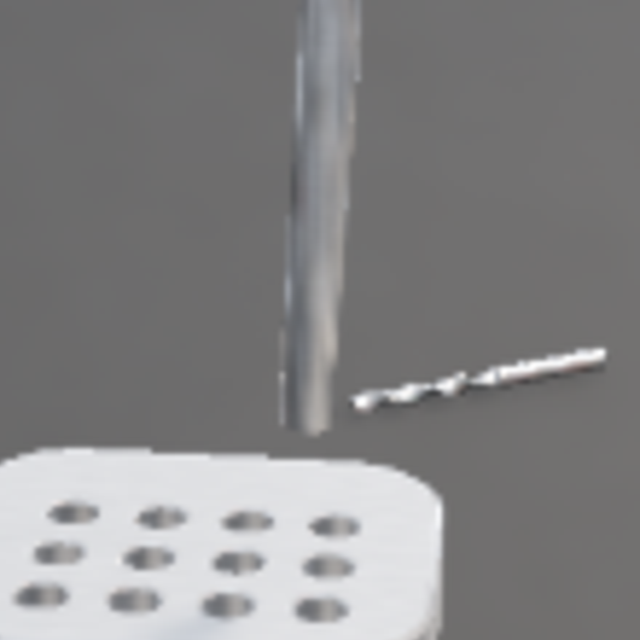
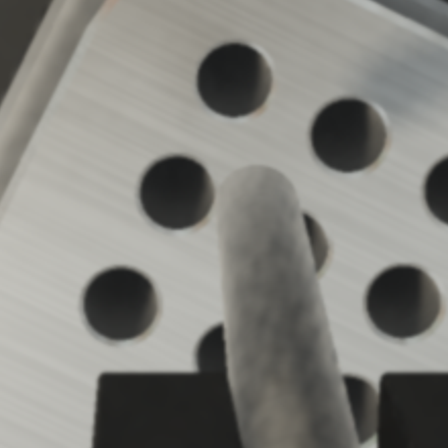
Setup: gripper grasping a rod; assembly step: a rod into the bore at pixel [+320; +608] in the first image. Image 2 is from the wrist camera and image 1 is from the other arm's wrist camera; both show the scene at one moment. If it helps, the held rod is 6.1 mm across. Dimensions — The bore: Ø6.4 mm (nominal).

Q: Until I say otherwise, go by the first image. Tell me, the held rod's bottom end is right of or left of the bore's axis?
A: Left

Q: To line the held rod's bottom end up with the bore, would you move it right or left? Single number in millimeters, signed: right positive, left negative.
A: +1.6

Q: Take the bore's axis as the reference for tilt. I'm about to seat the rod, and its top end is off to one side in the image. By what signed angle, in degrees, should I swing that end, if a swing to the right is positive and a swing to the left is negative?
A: -3°

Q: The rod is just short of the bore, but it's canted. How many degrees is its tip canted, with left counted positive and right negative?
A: +3°

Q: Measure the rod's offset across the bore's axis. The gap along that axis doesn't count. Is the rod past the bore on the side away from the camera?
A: Yes

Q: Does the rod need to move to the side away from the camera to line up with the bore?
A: No

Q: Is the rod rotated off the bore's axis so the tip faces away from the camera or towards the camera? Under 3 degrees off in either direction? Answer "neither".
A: neither
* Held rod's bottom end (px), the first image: (305, 422)
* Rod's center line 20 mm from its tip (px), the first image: (316, 248)
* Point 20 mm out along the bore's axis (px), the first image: (320, 449)
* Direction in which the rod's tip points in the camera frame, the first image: [-0.11, 0.84, 0.53]
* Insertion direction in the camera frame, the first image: [-0.05, 0.83, 0.56]
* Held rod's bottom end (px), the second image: (256, 205)
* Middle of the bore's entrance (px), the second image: (234, 81)
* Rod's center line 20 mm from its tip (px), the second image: (269, 283)
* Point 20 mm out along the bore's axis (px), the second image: (261, 130)
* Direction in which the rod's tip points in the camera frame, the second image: [0.07, -0.12, 0.99]
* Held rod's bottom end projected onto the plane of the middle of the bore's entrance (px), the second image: (230, 144)
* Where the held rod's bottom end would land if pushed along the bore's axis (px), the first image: (305, 586)
